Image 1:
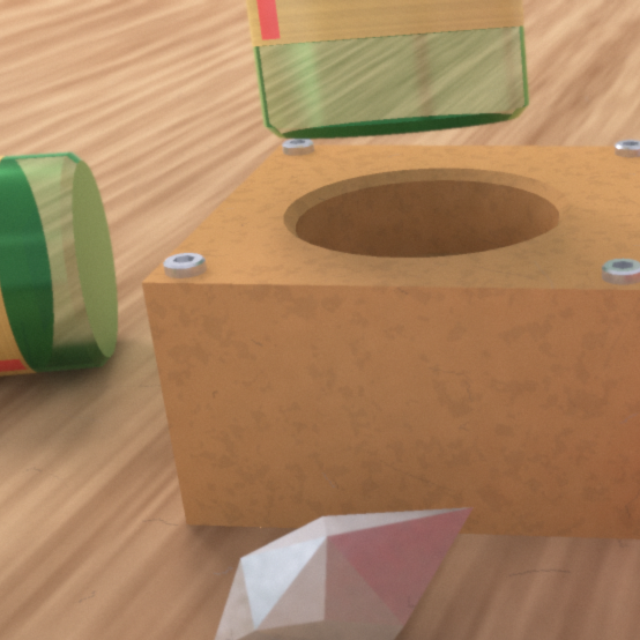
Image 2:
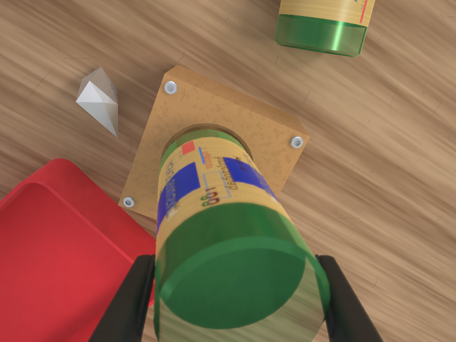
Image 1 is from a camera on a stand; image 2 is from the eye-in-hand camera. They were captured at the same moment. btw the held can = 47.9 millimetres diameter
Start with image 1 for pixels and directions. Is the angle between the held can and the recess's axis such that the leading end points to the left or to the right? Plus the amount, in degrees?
2 deg right
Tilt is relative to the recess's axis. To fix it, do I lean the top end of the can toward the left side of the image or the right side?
Right side
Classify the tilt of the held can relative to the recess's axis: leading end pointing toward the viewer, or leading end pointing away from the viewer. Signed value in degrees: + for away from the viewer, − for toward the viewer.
-10
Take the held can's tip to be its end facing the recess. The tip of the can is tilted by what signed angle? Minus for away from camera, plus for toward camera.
+10°
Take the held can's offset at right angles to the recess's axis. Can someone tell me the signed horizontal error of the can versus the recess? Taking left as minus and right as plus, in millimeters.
-4 mm
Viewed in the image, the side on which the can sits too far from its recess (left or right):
Left
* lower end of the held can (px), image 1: [399, 125]
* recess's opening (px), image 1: [427, 208]
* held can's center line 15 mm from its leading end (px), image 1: [389, 38]
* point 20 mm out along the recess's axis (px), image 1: [421, 100]
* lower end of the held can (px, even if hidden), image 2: [205, 172]
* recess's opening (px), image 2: [206, 169]
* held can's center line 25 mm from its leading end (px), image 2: [211, 193]
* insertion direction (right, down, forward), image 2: [0.02, -0.37, 0.93]
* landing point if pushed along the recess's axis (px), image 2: [207, 162]
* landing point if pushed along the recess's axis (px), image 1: [405, 210]
